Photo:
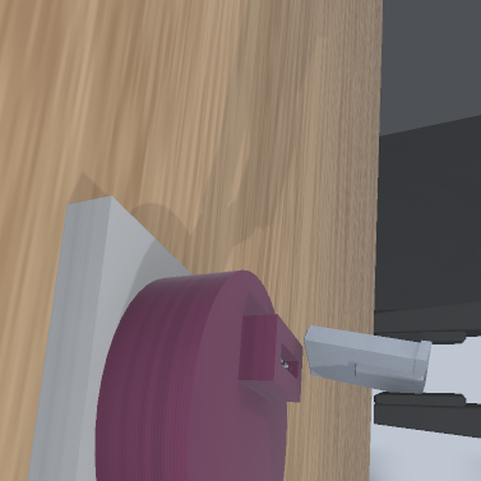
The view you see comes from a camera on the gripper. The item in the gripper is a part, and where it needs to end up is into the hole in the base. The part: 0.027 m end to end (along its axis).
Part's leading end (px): [309, 351]
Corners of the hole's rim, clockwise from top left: [281, 342], [298, 361], [297, 379], [280, 363]
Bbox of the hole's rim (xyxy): [280, 342, 298, 379]
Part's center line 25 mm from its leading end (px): [416, 371]
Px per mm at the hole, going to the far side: 0.9
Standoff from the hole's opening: 2.3 mm
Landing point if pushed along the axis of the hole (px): [300, 351]

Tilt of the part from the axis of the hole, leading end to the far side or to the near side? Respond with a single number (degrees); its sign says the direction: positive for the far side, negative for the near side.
3

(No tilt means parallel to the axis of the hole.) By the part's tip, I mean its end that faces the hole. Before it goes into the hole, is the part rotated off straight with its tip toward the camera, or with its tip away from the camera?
It's rotated with its tip away from the camera.

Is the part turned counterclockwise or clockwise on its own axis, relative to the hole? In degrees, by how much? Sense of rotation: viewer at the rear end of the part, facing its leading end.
Clockwise, 17°

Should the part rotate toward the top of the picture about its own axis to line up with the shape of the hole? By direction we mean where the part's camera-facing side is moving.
No

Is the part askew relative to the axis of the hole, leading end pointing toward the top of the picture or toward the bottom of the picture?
Up

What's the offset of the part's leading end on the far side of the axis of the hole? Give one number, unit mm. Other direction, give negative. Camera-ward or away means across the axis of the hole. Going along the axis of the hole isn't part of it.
13.1

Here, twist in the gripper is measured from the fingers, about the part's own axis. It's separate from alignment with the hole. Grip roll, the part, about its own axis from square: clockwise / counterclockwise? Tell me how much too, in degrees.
Clockwise, 30°
